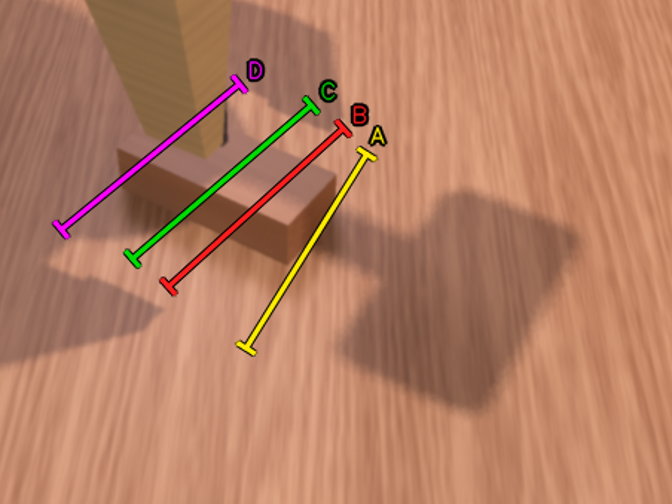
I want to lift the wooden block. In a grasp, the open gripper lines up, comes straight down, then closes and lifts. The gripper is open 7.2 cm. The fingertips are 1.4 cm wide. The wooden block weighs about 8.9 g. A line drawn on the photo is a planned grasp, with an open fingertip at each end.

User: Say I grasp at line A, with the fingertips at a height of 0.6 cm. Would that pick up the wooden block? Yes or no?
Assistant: No
